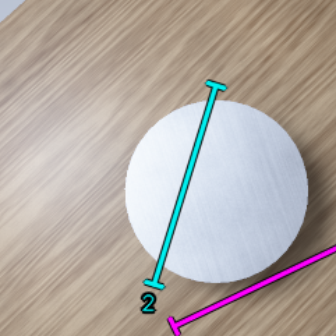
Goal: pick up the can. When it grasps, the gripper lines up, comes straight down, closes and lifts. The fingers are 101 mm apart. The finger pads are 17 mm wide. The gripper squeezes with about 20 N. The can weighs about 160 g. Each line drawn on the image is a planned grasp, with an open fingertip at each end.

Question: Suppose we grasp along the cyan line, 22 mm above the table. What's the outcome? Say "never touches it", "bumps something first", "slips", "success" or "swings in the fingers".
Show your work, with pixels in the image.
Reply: Open fingertips: (154, 284) and (216, 85)
Way in: clear.
The fingers overlap it by 13 mm from their tips.
Width at the pads: 83 mm
Once gripped, the pads press on it about 10° from head-on.
Weight: about 160 g
Center of mass: (217, 192), 16 mm horizontally from the middle of where it's gripped
The pads can hold that.
Answer: success
